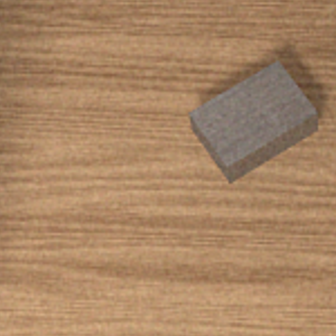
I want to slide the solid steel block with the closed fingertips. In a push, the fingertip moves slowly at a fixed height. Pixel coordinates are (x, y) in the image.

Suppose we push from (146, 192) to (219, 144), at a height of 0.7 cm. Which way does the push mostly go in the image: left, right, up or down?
right

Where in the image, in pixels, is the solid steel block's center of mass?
(254, 121)

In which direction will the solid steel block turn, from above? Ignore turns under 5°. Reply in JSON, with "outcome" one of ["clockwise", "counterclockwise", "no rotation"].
{"outcome": "no rotation"}
